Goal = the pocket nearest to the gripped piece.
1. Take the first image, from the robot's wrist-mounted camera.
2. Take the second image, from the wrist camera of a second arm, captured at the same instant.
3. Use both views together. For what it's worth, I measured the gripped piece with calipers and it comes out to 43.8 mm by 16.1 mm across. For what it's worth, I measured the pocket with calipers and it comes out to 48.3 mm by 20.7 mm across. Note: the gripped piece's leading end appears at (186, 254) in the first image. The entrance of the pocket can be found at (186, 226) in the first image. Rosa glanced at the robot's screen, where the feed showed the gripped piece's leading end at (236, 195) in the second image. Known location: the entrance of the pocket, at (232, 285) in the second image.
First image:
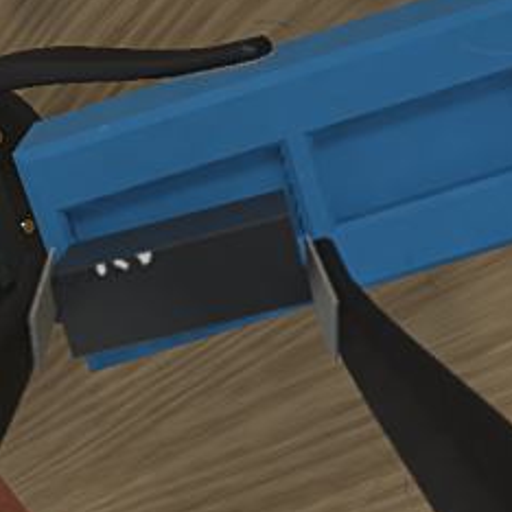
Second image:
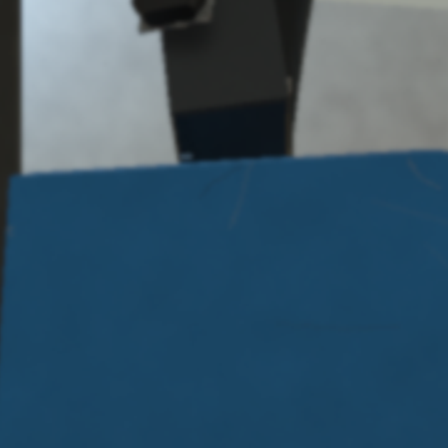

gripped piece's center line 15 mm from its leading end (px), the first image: (181, 276)
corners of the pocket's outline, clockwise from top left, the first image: (64, 215), (281, 147), (307, 236), (95, 302)
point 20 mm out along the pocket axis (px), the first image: (192, 254)
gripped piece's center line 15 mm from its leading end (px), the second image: (225, 113)
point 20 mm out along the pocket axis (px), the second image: (227, 176)
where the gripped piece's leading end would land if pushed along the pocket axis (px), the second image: (241, 279)
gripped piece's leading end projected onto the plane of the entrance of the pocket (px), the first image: (182, 233)

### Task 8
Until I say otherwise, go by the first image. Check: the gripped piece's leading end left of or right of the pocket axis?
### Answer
left

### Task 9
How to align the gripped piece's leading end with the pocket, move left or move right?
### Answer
right

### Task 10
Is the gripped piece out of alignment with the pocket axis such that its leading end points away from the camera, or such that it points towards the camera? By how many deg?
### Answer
4° away

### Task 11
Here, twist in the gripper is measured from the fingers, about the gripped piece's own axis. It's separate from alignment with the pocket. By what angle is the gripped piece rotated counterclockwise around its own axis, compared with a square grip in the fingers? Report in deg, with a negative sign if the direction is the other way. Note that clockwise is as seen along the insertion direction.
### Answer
13

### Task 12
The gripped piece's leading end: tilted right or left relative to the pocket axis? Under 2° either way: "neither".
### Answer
right

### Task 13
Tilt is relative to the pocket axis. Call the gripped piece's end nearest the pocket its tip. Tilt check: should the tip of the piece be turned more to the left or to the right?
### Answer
left

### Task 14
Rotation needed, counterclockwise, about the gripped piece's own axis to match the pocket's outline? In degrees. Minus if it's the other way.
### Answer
1

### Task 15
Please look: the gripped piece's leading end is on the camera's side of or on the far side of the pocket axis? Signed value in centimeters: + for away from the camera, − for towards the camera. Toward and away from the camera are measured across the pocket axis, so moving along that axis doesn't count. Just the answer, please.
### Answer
0.15
